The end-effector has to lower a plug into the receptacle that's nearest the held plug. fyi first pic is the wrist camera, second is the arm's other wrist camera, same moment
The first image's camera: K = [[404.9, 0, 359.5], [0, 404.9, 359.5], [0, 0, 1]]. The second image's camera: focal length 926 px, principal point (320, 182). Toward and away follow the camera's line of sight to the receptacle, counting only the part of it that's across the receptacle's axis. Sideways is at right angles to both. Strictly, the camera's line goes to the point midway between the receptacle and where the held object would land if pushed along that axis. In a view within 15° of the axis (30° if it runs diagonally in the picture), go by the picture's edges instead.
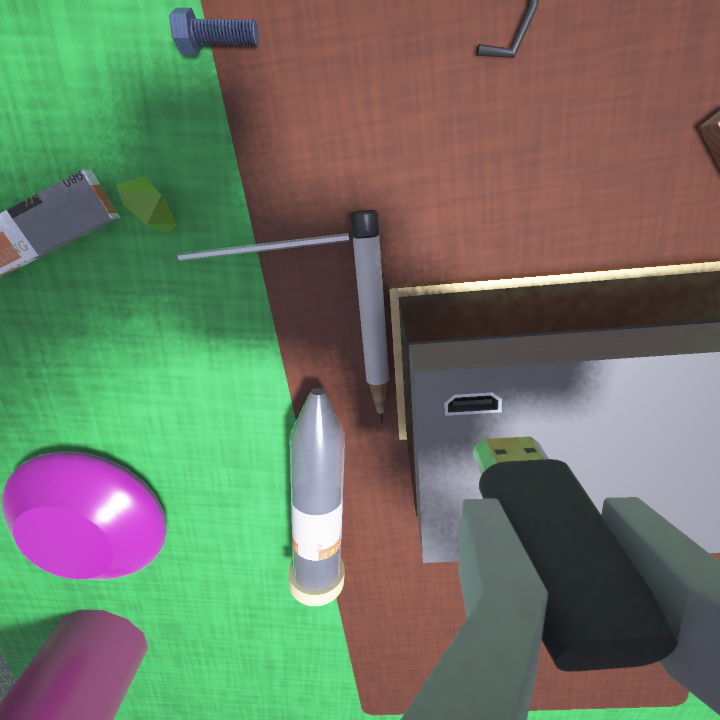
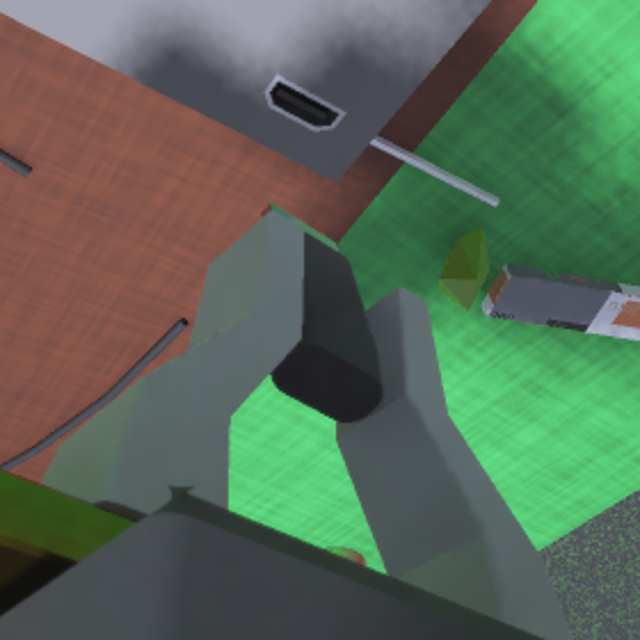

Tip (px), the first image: (505, 444)
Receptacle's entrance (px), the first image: (473, 403)
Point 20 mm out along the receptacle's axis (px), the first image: (490, 444)
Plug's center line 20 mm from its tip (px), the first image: (548, 525)
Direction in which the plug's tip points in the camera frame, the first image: [-0.06, -0.52, 0.85]
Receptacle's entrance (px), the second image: (302, 106)
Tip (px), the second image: (295, 231)
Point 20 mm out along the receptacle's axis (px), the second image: (314, 168)
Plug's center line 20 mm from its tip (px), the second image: (309, 299)
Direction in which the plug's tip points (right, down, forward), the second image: [-0.13, -0.46, 0.88]
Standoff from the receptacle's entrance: 29.9 mm
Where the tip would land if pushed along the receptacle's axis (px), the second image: (280, 132)
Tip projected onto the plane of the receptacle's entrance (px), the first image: (474, 382)
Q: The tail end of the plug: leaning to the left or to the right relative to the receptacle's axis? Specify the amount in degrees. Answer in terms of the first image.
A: 1° right
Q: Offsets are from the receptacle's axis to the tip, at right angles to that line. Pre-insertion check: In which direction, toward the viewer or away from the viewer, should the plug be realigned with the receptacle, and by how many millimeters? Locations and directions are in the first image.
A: Away from the viewer, 6.4 mm
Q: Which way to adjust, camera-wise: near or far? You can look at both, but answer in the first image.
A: Far.
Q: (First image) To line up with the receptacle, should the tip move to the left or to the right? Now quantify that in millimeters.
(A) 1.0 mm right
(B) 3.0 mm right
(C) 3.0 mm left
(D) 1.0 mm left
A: C
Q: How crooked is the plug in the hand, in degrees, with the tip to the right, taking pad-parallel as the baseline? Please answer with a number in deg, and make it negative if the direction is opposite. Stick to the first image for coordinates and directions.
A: -3
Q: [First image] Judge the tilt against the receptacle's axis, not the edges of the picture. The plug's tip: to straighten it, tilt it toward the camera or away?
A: Away, by 9°.
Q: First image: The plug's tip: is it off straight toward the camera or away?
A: Toward, by 9°.
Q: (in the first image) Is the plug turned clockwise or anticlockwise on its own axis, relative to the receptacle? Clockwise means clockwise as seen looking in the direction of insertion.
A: Clockwise
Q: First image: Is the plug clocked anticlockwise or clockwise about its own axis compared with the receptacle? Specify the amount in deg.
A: 5° clockwise
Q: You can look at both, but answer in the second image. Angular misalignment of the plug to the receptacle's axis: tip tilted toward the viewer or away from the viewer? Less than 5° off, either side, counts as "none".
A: Away
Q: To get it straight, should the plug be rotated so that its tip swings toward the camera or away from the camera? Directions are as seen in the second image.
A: Toward the camera
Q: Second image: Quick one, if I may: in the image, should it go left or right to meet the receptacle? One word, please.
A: right
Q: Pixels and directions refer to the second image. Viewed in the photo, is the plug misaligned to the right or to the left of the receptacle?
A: Left
